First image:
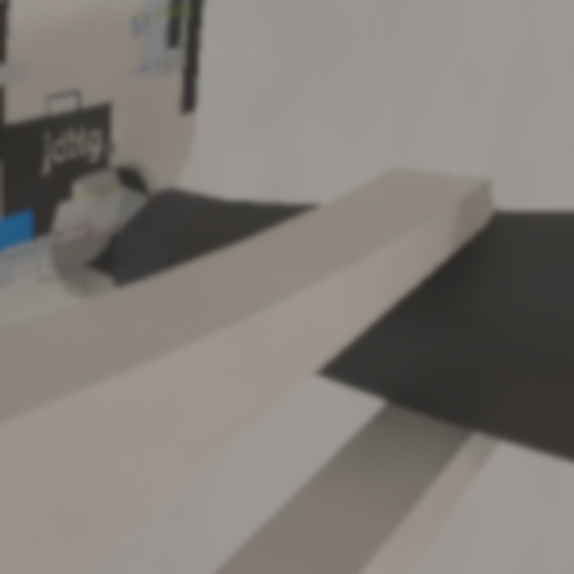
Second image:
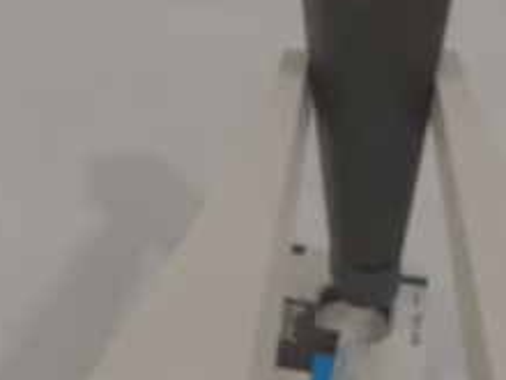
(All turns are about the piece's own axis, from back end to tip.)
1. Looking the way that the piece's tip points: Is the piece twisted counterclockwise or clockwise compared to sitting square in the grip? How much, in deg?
counterclockwise, 16°
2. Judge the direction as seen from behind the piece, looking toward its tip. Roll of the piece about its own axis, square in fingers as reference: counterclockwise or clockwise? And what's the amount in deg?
counterclockwise, 16°
